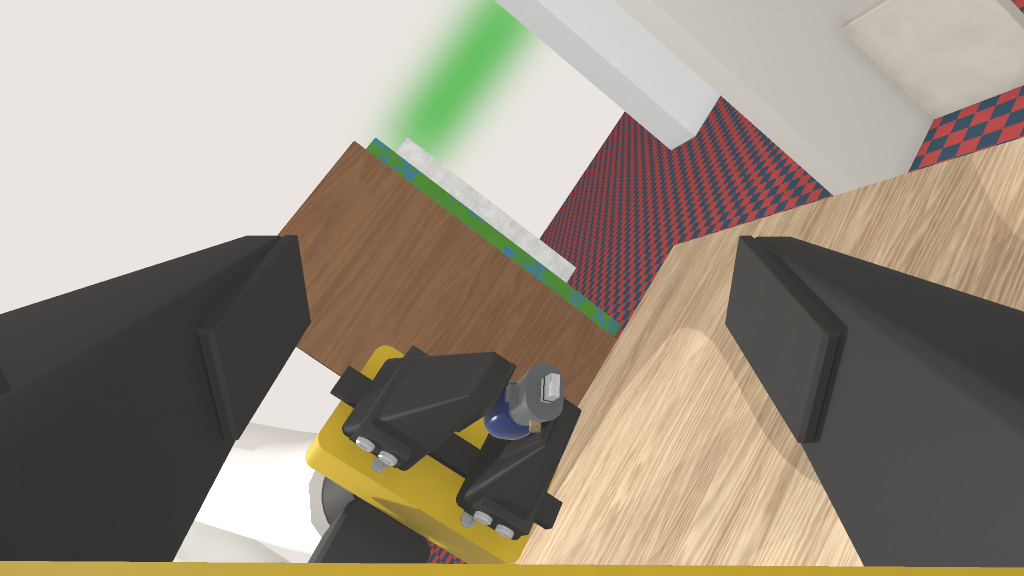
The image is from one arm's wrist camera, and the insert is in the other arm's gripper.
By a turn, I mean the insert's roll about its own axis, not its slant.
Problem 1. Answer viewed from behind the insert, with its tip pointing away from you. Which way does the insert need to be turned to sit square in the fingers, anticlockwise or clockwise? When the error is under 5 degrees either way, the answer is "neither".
anticlockwise
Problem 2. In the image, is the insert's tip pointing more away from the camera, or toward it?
toward
